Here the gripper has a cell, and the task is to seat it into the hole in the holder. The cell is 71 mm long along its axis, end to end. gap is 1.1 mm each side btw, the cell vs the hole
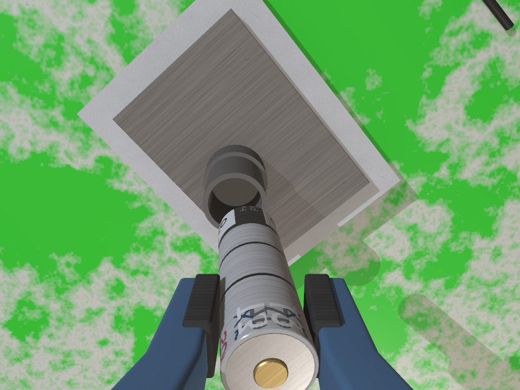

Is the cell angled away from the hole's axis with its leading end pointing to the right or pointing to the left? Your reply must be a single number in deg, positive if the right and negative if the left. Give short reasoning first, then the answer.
Leading end at [247, 232]
50 mm back along its center line: [260, 314]
If it were straight, that would be at [250, 312]
The difference has a component of 10.0 px to the right
At about 3.94 px/mm, that's 10.0 / 3.94 = 2.5 mm
Its back end leans asin(2.5 / 50) = 3° that way, so its leading end points to the left
Answer: -3
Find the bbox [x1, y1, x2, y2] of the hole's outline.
[207, 178, 262, 228]
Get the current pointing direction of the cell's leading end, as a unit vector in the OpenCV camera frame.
[-0.10, -0.34, 0.93]
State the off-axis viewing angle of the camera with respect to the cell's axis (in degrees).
25°
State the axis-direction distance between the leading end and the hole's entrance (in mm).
29.9 mm
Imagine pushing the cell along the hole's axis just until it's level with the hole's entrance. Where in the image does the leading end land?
[245, 203]
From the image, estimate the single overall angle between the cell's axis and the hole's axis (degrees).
3°
